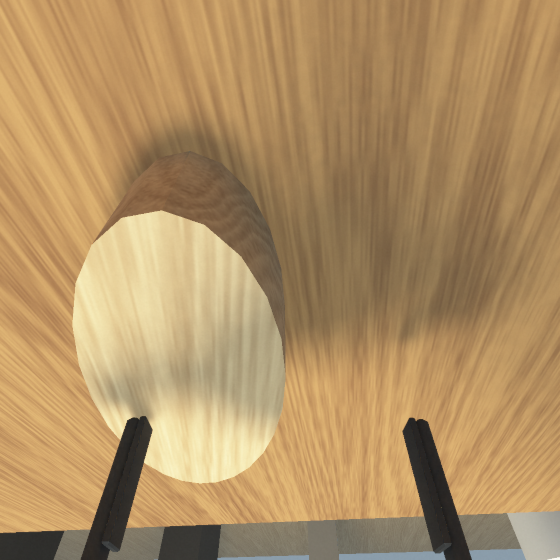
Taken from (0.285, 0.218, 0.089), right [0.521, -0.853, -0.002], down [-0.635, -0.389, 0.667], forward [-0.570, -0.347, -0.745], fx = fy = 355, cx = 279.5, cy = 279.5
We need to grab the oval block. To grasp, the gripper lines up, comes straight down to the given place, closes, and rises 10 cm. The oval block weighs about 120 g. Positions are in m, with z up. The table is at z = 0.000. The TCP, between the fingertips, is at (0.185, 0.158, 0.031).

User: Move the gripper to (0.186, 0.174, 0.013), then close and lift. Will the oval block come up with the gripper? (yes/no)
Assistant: no

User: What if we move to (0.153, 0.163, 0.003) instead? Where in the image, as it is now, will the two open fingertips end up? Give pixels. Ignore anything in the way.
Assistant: (134, 387) and (329, 388)

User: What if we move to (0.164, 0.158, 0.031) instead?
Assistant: (132, 445) and (364, 446)

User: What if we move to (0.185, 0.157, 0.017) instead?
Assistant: (163, 385) and (396, 387)

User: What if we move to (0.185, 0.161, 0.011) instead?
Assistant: (157, 368) and (385, 369)
